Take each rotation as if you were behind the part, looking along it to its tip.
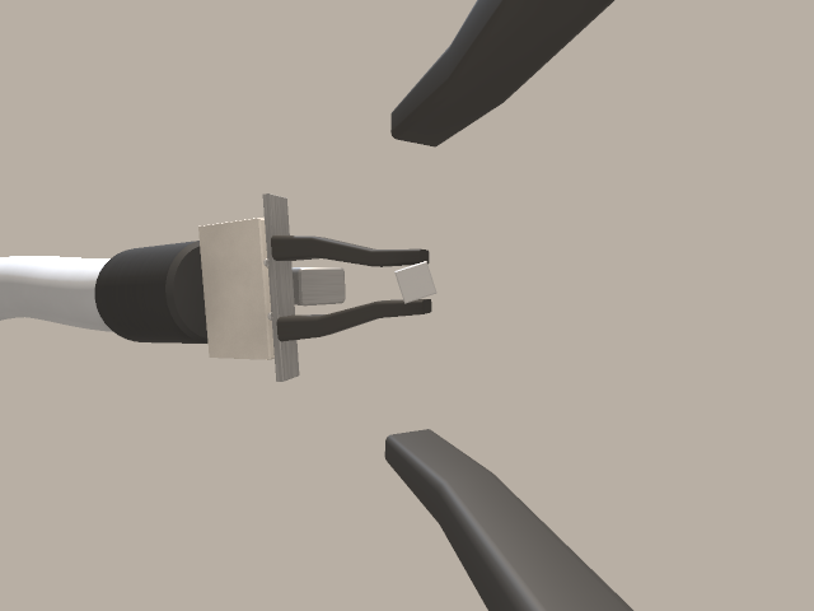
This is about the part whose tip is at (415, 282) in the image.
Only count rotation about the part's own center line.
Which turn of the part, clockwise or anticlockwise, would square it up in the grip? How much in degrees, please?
15° anticlockwise
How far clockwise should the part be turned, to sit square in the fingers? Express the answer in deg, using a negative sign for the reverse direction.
-15
